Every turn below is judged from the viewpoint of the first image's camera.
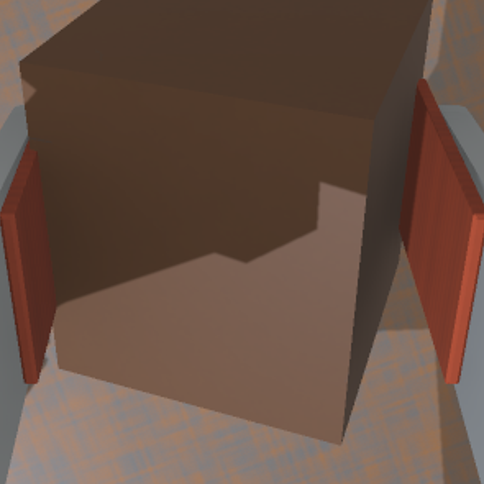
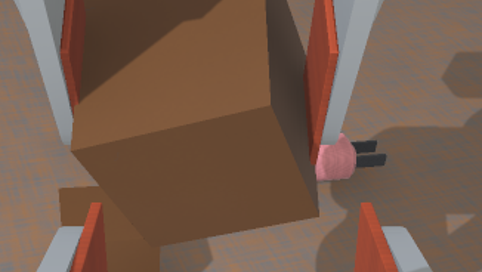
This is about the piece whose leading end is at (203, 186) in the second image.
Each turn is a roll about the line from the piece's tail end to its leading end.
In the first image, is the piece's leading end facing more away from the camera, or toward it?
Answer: Away
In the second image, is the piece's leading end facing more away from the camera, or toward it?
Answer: Toward
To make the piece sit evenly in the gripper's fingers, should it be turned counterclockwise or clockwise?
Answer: Counterclockwise
